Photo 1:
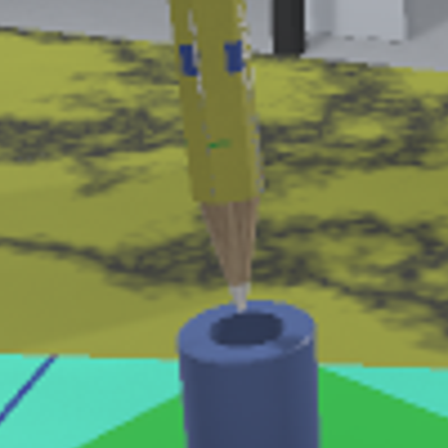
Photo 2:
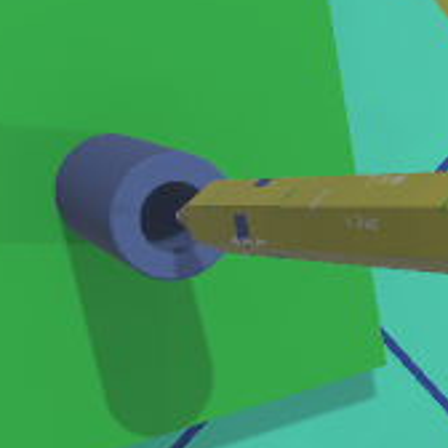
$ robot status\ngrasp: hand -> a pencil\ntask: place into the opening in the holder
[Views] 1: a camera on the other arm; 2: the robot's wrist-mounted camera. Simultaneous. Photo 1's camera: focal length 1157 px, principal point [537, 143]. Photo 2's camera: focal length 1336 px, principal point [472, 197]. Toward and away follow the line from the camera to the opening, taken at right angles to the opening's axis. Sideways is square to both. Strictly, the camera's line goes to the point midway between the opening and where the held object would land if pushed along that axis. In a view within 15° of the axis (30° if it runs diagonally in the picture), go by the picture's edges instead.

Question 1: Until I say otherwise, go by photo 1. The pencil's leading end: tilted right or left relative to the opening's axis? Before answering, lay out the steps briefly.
Leading end at [241, 310]
30 mm back along its center line: [219, 106]
If it were straight, that would be at [228, 111]
The difference has a component of 9.5 px left
At about 7.53 px/mm, that's 9.5 / 7.53 = 1.3 mm
Its back end leans asin(1.3 / 30) = 2° that way, so its leading end points right
=> right
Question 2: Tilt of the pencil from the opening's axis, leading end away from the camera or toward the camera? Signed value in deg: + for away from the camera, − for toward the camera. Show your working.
If it were straight, the pencil would be seen about 64° from end-on
It's seen about 70° from end-on
Its back end leans 70 - 64 = 6° away from the camera, so its leading end points toward the camera
=> -6
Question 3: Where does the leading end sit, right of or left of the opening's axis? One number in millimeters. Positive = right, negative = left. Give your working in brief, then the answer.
Leading end at [241, 310], opening at [247, 329]
Gap along the axis ≈ 2.9 mm
Pushed straight in, it lands at [242, 328]
Its miss has a component of 4.4 px left
Scale that way ≈ 7.13 px/mm
Offset = 4.4 / 7.13 = 0.6 mm
=> -0.6
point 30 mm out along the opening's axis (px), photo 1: [234, 132]
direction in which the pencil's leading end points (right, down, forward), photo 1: [0.05, 0.97, 0.22]
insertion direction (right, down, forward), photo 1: [-0.02, 0.95, 0.31]
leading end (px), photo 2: [178, 215]
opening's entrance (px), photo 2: [175, 217]
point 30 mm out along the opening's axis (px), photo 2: [243, 246]
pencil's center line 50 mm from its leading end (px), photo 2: [316, 219]
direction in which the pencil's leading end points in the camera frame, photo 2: [-0.51, 0.00, 0.86]
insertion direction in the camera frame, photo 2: [-0.49, -0.12, 0.86]
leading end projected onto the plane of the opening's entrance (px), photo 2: [173, 213]
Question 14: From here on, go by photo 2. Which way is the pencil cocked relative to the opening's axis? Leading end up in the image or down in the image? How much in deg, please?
down, 7°
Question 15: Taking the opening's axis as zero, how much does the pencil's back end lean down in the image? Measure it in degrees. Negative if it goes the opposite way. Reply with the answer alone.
-7
